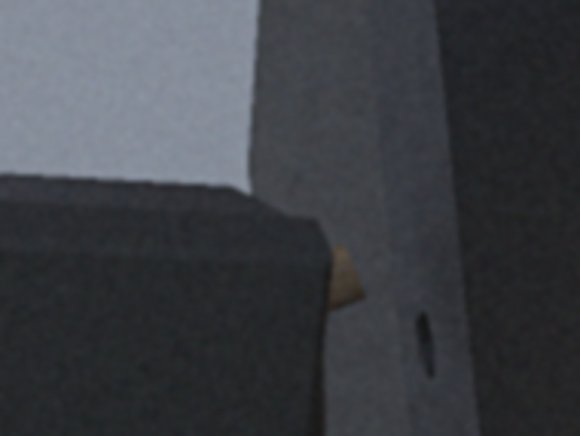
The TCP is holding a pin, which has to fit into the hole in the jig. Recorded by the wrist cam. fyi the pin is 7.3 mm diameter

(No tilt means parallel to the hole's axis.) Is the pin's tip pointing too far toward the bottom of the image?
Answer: No
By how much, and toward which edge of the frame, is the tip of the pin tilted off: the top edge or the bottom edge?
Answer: 16° toward the top edge
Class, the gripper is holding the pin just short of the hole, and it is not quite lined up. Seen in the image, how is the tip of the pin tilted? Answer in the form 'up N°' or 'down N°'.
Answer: up 16°
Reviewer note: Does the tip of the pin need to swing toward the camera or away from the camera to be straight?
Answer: The tip needs to swing 6° away from the camera.
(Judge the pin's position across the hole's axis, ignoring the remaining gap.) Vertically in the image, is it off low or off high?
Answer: High
